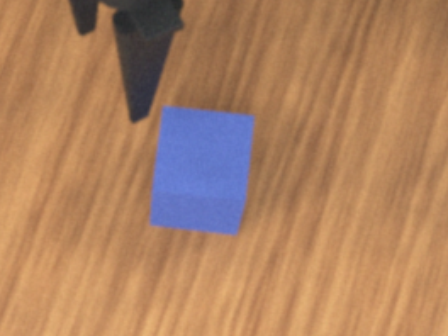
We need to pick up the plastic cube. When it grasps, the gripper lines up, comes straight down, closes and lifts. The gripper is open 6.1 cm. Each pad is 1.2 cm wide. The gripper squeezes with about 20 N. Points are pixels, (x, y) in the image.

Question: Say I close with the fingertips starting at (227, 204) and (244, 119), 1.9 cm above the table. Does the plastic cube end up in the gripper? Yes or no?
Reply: No
